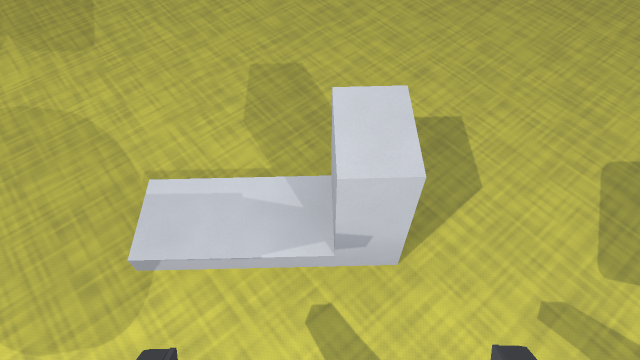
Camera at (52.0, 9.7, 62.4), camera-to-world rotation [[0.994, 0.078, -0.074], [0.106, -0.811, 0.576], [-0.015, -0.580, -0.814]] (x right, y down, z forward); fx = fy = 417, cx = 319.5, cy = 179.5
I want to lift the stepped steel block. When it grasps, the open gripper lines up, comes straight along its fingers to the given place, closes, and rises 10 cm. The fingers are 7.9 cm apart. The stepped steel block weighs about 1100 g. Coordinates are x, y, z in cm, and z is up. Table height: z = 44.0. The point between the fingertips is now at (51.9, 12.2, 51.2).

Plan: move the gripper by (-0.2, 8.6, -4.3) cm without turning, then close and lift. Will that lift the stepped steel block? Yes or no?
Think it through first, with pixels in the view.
Open fingertips: (258, 180) and (431, 178)
Their height above the table: 2.9 cm
Way in: clear.
The fingers overlap it by 4.1 cm from their tips.
Width at the pads: 2.9 cm
Once gripped, the pads press on it head-on.
Weight: about 1100 g
Center of mass: (320, 197)
The pads can hold that.
Answer: Yes
